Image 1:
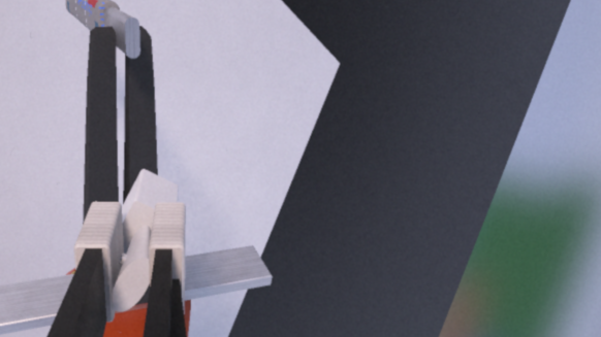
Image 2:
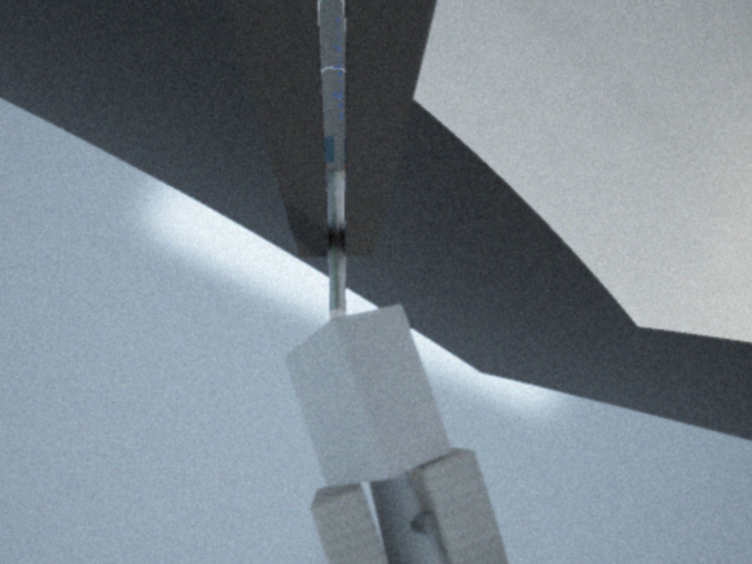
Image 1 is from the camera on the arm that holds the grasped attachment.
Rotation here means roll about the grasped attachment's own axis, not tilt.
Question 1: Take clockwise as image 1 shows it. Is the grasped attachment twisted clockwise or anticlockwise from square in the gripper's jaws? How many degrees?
27 deg clockwise
